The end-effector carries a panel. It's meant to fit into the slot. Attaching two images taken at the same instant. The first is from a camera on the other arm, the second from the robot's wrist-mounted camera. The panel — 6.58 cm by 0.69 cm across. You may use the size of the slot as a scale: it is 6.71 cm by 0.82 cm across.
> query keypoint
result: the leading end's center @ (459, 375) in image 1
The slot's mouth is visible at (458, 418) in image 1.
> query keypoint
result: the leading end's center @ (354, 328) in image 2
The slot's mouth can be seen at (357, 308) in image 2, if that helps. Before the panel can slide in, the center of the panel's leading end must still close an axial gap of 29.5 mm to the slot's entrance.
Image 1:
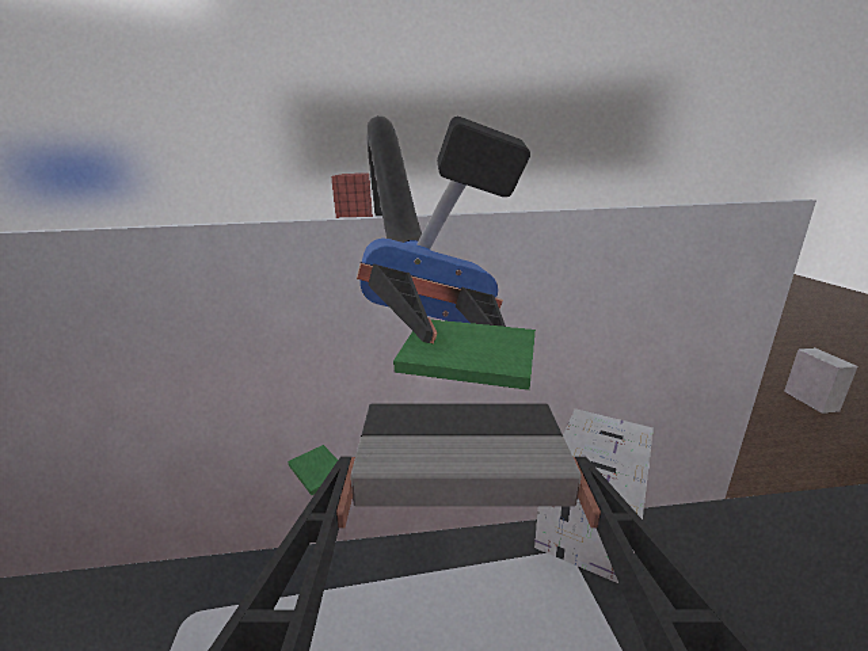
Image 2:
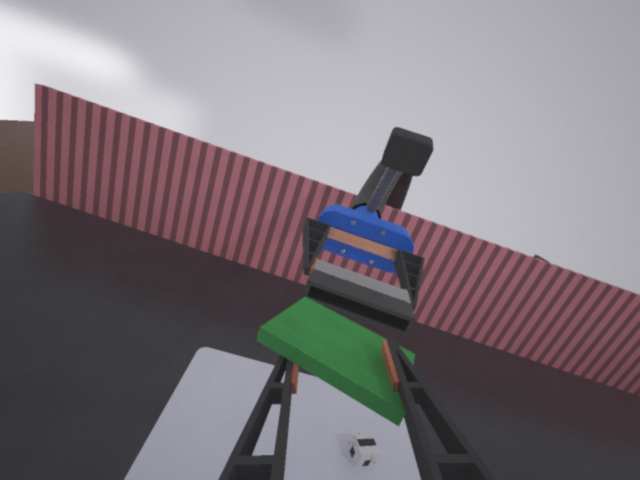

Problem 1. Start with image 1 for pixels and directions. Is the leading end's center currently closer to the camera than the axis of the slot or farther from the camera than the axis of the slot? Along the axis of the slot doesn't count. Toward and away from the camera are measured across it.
Closer
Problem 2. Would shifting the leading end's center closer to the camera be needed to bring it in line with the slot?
No
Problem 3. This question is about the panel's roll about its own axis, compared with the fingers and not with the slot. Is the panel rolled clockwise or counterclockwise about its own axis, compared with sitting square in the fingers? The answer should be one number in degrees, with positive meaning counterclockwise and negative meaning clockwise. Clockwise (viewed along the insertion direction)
-21
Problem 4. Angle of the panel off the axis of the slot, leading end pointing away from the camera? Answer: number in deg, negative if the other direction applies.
4
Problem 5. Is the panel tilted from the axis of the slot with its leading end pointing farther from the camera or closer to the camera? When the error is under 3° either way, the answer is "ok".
Farther
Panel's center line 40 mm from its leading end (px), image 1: (473, 335)
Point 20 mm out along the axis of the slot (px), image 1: (456, 392)
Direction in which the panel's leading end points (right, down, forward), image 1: [-0.26, 0.45, -0.85]
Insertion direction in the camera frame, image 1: [0.00, 0.38, -0.93]
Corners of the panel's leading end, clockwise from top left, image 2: (305, 296), (415, 353), (409, 364), (301, 306)
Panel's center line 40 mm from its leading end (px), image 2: (330, 364)
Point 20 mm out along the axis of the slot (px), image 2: (356, 325)
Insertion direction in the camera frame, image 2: [0.16, -0.29, 0.95]
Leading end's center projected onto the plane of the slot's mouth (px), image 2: (356, 302)
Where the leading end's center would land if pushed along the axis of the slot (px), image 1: (463, 410)
